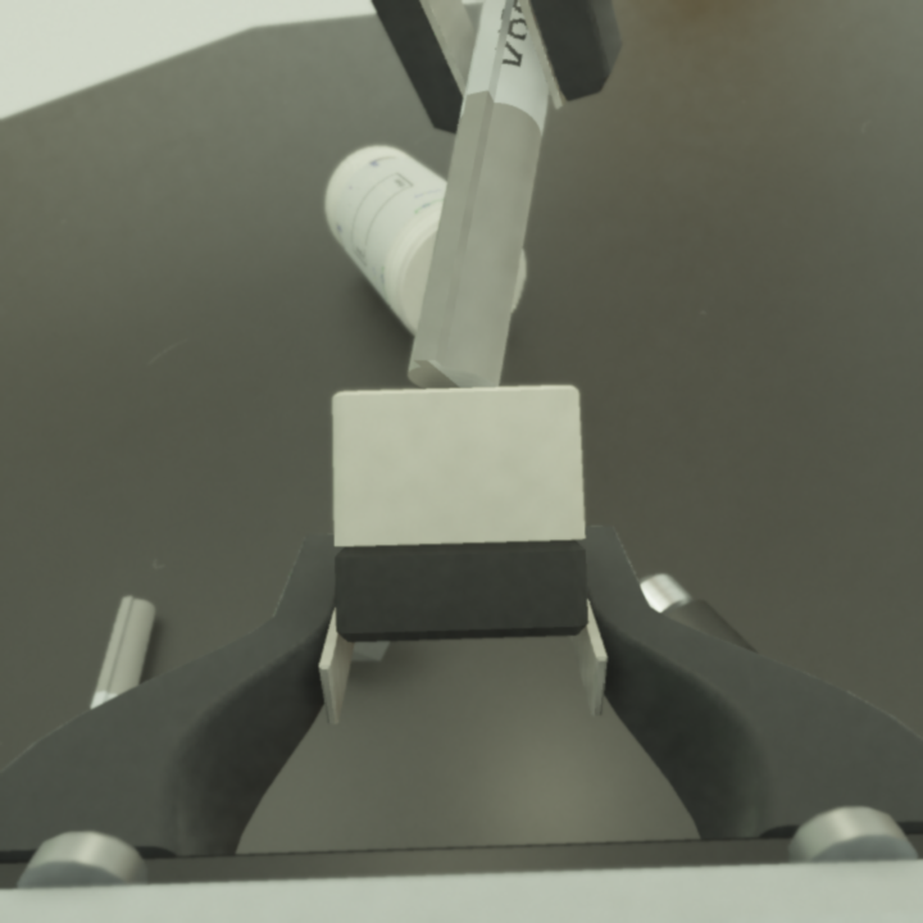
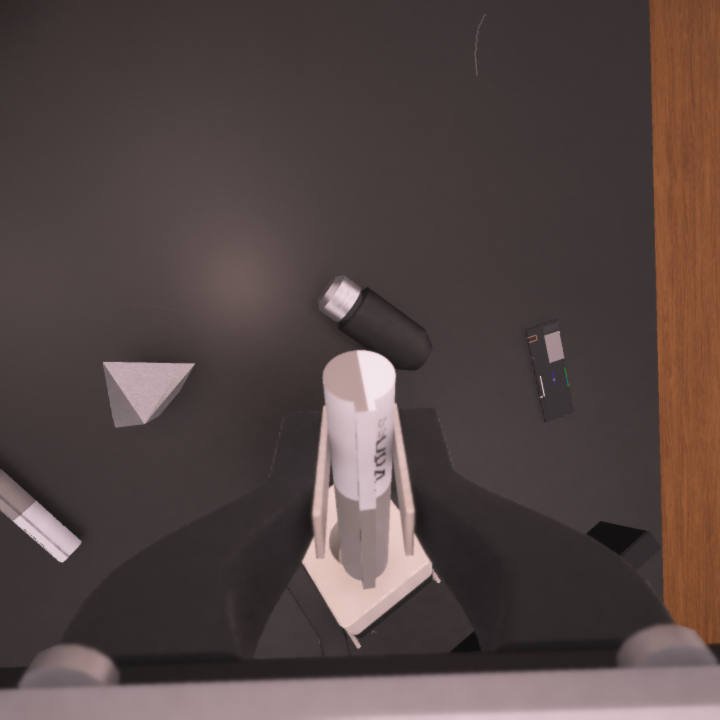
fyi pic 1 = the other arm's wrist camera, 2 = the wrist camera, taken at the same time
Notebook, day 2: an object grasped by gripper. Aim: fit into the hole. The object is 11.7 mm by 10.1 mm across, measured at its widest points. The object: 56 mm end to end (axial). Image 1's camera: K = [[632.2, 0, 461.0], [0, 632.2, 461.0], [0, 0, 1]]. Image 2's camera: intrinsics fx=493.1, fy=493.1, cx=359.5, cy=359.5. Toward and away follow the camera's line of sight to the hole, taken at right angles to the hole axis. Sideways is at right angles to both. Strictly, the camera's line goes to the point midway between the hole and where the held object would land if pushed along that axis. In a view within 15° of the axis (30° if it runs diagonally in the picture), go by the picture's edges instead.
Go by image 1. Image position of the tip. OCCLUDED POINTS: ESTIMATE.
(452, 383)
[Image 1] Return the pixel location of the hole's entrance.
(456, 411)
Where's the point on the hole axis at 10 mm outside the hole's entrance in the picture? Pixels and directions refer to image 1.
(453, 328)
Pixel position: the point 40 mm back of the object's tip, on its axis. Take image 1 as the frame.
(510, 75)
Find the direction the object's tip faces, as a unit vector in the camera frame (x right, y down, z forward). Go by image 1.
[-0.17, 0.97, -0.19]
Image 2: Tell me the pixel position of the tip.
(364, 557)
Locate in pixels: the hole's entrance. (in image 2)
(353, 539)
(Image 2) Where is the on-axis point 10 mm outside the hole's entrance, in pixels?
(347, 526)
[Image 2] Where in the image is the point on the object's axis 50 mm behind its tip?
(360, 404)
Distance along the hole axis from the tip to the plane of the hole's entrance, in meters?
0.0022 m
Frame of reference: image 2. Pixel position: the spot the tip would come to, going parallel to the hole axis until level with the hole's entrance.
(366, 559)
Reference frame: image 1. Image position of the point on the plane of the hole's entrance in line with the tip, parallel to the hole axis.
(453, 403)
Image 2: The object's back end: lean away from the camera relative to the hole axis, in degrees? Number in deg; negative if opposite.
8
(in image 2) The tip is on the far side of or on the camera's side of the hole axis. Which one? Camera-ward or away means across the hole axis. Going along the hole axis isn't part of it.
camera's side
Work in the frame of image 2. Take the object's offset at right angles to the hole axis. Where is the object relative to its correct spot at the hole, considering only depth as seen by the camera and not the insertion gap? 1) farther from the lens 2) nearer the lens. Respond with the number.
2
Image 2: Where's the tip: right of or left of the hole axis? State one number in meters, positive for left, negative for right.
-0.0003
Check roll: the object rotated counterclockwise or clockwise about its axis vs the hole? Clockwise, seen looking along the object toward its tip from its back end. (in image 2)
clockwise
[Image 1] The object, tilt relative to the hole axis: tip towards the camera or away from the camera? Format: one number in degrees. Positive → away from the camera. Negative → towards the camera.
-6
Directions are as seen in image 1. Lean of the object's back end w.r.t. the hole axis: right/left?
right
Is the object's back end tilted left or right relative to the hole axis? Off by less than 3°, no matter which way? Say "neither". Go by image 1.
right
